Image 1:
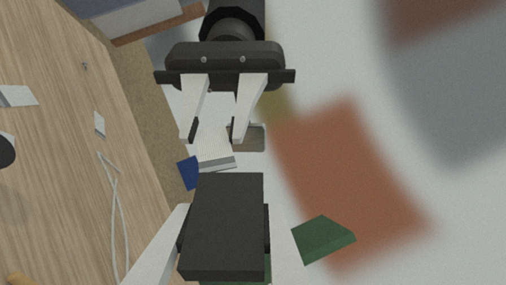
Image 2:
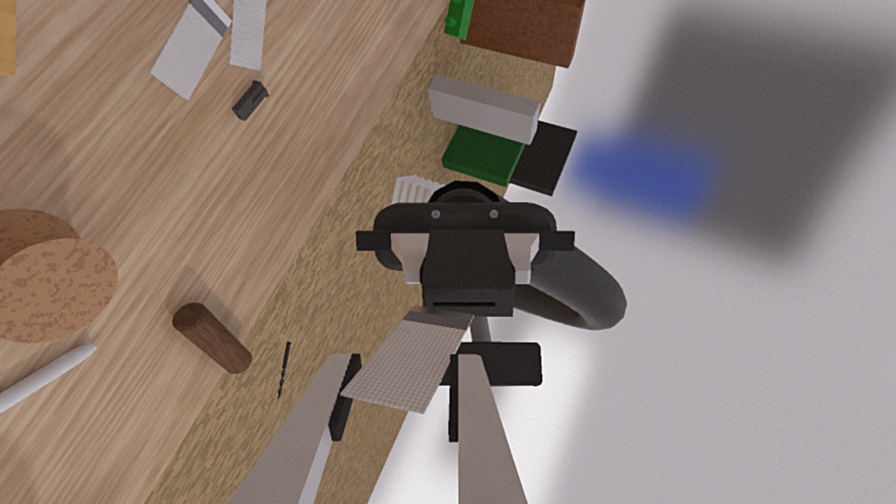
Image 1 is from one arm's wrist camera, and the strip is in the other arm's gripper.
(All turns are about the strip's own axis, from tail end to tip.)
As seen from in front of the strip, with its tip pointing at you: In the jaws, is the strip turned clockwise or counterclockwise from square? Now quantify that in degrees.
Counterclockwise, 1.1°
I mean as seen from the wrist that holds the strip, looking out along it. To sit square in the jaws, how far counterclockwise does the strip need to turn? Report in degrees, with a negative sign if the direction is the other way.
1.1
